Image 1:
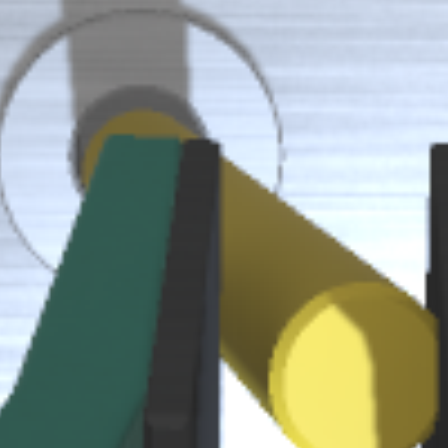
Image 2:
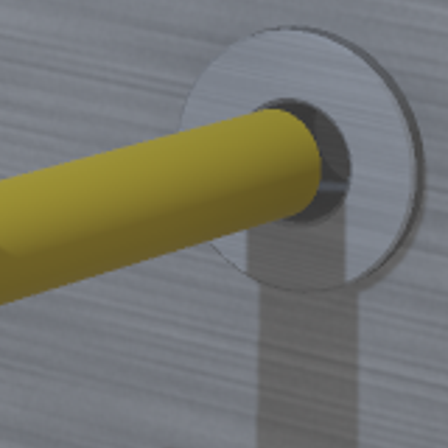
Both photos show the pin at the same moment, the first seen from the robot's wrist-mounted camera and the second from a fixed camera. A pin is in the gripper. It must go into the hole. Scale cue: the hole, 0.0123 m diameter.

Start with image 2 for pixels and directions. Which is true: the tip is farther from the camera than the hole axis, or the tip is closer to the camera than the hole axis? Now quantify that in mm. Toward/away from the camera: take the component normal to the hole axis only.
0.4 mm closer
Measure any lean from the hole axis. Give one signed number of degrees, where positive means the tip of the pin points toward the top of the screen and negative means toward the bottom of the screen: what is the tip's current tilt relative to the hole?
-5
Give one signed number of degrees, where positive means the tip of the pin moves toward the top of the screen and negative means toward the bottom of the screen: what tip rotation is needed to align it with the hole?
5
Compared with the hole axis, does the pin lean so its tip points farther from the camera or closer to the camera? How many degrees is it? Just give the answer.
7° closer
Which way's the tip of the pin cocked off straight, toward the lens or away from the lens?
Toward
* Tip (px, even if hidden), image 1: (140, 168)
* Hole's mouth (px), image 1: (139, 155)
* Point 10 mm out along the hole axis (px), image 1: (139, 171)
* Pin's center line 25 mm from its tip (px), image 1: (187, 212)
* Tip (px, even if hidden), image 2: (280, 161)
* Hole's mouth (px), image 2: (292, 163)
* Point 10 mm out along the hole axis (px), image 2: (247, 184)
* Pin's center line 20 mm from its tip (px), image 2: (159, 196)
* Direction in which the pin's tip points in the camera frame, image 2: [0.59, -0.24, 0.77]
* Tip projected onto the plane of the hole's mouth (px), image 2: (292, 156)
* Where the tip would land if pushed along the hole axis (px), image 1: (140, 163)
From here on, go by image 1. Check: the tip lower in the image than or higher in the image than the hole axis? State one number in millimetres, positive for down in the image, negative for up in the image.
0.8
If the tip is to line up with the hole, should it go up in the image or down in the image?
Up
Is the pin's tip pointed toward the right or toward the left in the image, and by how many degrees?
Toward the left, 9°
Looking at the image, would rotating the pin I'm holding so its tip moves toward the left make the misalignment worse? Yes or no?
Yes
